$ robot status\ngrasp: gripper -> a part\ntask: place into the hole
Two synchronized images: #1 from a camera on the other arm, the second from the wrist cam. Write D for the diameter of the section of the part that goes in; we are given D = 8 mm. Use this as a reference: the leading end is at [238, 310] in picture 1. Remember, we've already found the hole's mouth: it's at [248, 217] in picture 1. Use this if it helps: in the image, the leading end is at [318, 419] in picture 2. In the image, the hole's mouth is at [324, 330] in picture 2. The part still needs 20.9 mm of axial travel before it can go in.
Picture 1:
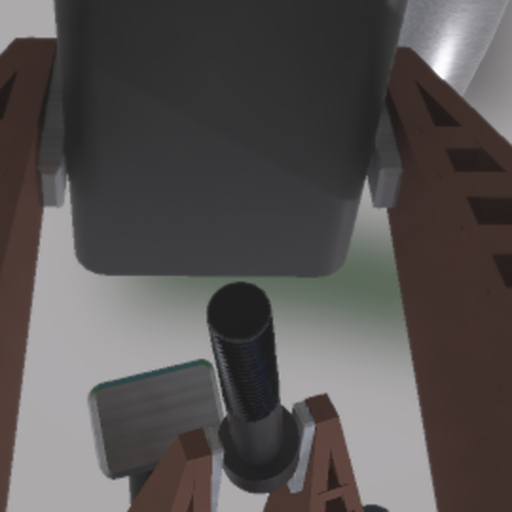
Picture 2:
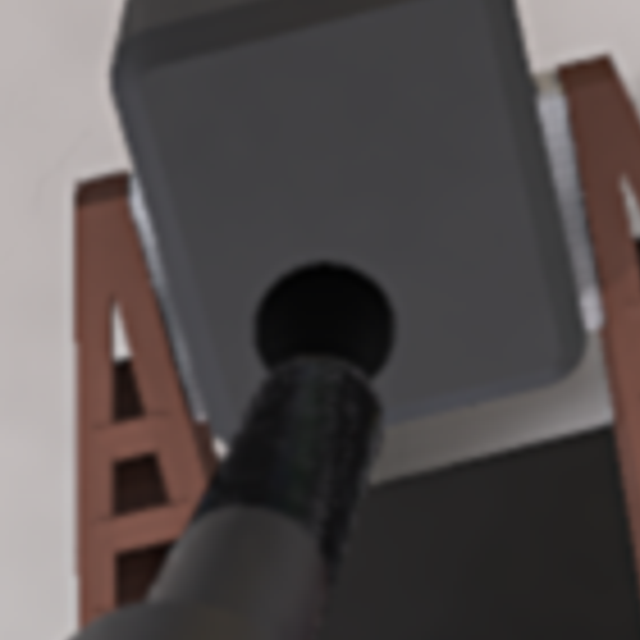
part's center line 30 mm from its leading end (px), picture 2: [233, 616]
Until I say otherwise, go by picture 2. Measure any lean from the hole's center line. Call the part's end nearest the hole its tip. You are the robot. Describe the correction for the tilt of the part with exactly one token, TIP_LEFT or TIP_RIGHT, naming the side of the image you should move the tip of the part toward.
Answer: TIP_LEFT
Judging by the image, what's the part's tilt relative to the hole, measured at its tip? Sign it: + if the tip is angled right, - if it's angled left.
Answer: 9°
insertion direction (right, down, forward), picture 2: [-0.01, -0.46, 0.89]
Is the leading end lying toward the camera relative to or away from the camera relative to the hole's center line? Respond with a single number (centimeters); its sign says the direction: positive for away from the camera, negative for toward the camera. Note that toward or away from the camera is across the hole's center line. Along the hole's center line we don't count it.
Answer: -0.2
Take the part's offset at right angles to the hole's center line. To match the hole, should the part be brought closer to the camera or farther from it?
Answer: Farther
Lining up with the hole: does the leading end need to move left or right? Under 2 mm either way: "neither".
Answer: neither
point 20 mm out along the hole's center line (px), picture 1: [236, 323]
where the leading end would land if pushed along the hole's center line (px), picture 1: [251, 199]
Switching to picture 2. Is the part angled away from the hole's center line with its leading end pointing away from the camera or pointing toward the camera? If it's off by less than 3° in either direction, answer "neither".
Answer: away
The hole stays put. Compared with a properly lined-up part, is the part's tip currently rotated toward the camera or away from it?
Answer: The tip is rotated 5° away from the camera.
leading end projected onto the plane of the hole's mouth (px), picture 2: [310, 299]
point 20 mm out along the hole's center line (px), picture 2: [333, 447]
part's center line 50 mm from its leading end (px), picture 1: [260, 453]
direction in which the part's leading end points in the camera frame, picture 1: [-0.03, -0.64, -0.77]
